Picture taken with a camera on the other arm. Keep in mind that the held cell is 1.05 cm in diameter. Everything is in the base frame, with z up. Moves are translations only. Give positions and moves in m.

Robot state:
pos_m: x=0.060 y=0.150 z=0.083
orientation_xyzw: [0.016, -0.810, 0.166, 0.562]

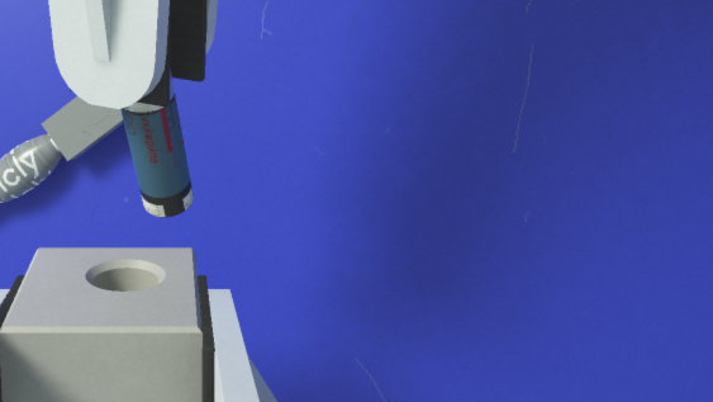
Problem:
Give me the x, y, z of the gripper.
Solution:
x=0.060 y=0.150 z=0.083
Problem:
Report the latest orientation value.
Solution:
[0.016, -0.810, 0.166, 0.562]
